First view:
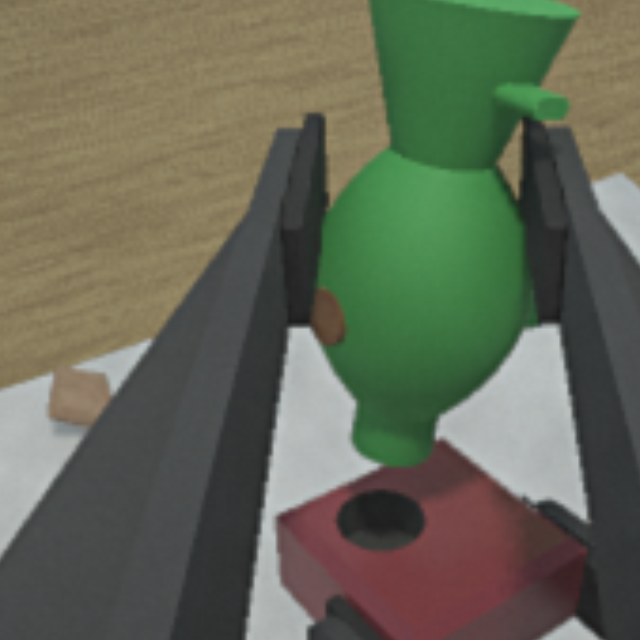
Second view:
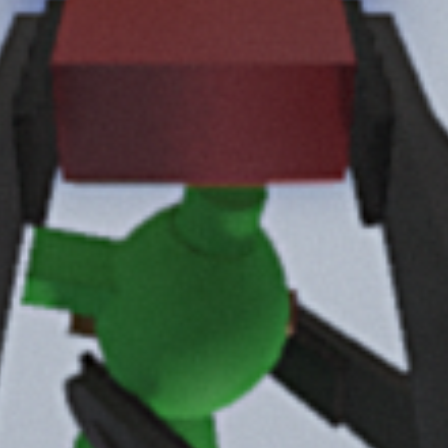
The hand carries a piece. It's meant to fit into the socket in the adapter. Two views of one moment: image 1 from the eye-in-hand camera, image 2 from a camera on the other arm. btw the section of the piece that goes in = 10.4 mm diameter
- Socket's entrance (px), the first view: [380, 519]
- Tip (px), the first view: [391, 445]
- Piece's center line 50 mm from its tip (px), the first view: [461, 55]
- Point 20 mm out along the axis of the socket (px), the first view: [381, 402]
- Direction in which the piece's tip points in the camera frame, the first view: [-0.16, 0.94, 0.28]
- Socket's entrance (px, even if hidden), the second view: [242, 96]
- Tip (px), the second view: [228, 183]
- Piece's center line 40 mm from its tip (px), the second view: [168, 391]
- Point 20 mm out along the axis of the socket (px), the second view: [239, 230]
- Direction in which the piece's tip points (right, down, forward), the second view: [0.21, -0.82, -0.54]
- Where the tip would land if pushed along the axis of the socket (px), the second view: [229, 97]
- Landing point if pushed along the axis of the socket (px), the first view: [390, 516]
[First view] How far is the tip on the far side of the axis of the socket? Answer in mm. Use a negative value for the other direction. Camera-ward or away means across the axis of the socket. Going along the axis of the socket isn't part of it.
0.7
